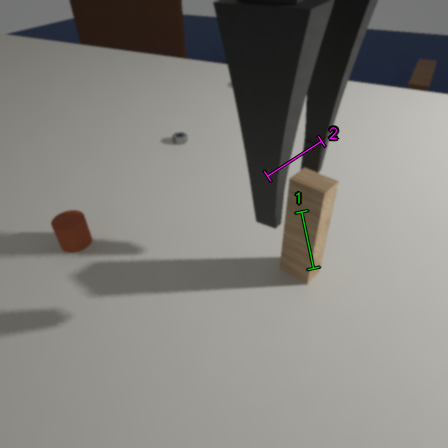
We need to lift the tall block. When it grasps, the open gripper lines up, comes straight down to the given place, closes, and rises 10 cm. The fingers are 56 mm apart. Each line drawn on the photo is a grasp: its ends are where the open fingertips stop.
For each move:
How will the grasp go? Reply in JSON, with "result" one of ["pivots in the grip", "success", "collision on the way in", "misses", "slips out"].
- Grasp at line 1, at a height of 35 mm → {"result": "success"}
